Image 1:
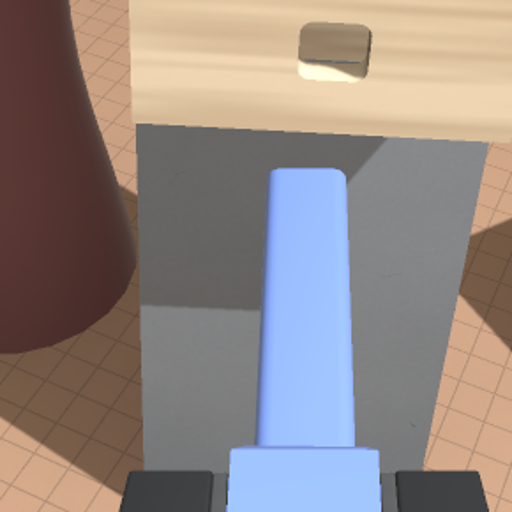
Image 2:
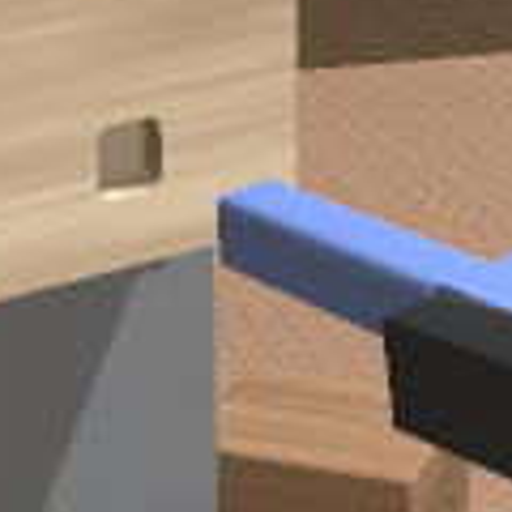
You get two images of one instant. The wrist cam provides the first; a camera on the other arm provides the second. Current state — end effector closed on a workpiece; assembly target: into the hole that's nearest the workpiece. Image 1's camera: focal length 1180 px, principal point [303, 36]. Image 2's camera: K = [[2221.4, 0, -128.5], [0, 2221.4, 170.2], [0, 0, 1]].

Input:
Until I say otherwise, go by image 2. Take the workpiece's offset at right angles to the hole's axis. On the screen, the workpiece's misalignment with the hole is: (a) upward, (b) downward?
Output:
(b) downward
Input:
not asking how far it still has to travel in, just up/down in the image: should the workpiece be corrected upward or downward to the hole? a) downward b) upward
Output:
b
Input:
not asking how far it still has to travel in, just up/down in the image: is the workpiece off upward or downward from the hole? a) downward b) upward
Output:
a
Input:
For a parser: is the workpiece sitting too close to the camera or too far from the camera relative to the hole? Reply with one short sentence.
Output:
It is too close to the camera.
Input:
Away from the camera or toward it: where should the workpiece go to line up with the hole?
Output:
Away from it
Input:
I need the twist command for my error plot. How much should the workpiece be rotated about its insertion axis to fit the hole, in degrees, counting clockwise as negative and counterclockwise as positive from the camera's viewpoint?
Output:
-4°
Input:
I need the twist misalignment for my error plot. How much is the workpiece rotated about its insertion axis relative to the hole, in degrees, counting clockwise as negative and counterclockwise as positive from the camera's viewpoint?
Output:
4°
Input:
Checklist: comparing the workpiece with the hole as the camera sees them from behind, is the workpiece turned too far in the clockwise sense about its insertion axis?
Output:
No
